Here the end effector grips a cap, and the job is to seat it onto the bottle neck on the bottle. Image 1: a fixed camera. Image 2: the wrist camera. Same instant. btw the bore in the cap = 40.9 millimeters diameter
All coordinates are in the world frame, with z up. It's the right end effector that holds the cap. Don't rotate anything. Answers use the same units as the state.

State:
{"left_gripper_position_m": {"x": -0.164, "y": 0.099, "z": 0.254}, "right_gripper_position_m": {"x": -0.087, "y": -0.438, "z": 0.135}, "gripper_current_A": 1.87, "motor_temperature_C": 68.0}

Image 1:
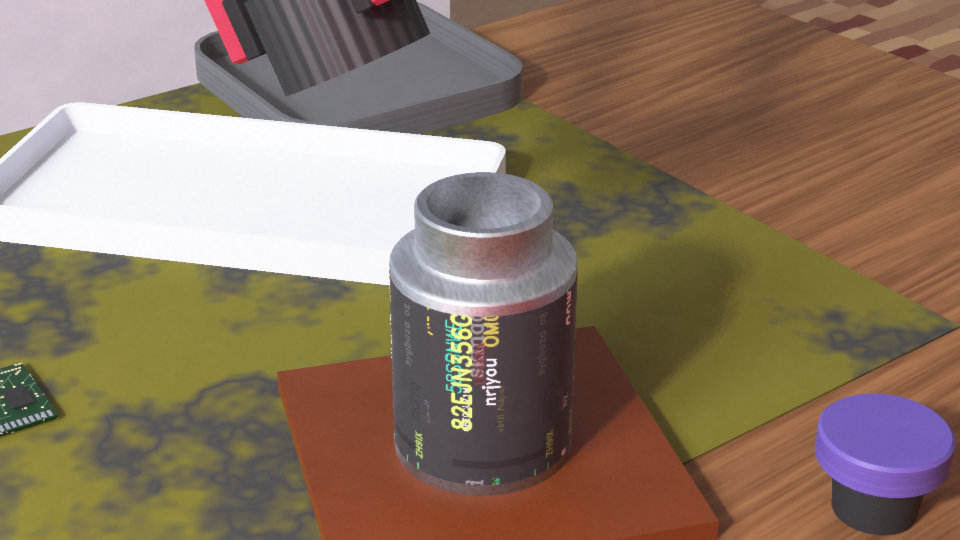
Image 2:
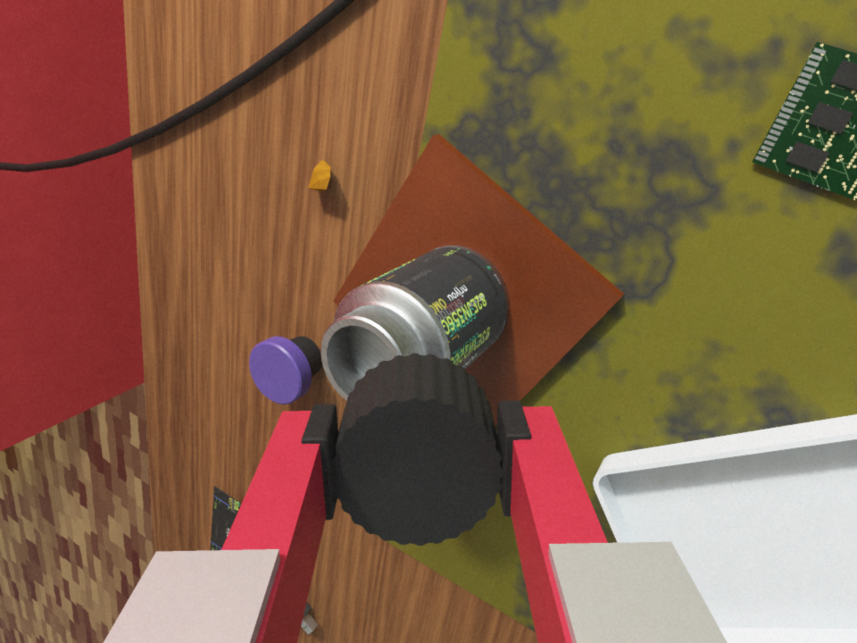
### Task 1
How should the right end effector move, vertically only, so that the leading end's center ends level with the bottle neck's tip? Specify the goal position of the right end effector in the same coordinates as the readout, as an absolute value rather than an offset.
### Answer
{"x": -0.087, "y": -0.438, "z": 0.103}
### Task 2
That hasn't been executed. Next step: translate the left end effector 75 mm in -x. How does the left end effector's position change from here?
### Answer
{"x": -0.075, "y": 0.000, "z": 0.000}
